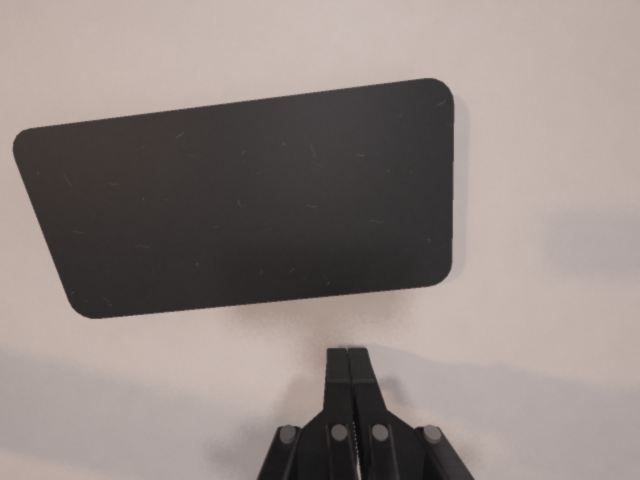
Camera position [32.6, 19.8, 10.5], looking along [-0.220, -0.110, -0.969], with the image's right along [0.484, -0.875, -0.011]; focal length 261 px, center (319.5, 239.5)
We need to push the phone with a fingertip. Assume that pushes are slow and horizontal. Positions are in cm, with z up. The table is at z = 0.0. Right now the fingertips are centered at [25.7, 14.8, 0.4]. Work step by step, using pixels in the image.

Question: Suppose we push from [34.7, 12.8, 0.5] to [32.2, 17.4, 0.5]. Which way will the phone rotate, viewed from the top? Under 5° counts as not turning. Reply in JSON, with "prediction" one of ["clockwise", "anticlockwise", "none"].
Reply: Center of mass: [245, 211]
Path: [510, 214] to [374, 213]
The line of the push goes through the center of mass.
That leaves almost no lever to turn it.
Answer: {"prediction": "none"}
